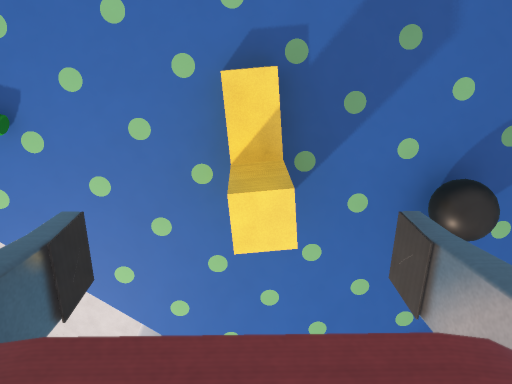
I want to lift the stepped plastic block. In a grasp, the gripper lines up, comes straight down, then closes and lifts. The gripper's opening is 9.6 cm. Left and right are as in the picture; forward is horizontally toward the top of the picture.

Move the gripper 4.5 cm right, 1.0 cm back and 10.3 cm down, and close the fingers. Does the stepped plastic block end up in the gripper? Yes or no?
No
